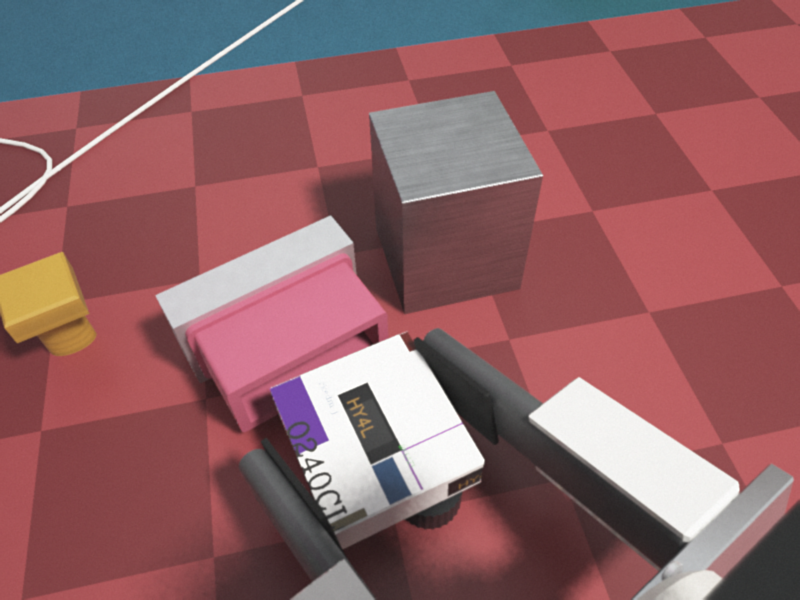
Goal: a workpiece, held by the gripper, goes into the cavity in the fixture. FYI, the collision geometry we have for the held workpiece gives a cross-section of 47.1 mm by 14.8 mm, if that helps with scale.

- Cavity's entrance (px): (314, 372)
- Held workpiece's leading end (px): (342, 370)
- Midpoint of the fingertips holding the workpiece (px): (351, 409)
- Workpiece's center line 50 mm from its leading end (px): (409, 505)
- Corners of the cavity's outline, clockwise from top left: (239, 395), (377, 322), (380, 352), (250, 422)
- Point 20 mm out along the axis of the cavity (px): (344, 417)
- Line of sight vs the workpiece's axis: 59°
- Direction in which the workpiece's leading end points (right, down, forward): [-0.43, -0.71, 0.56]
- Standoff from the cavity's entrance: 7.1 mm
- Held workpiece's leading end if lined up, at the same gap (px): (325, 388)
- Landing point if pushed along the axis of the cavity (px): (331, 354)
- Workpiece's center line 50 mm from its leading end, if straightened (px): (429, 494)
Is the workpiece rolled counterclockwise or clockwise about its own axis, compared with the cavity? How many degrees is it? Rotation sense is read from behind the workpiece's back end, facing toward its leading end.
Counterclockwise, 1°
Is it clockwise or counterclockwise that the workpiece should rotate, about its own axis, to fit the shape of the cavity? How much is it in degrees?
Clockwise, 1°
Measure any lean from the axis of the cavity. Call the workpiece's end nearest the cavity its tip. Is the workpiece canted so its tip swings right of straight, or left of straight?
Right
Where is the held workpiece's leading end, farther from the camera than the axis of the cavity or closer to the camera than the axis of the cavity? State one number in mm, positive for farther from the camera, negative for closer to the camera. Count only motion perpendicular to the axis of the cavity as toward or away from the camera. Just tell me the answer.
-3.4
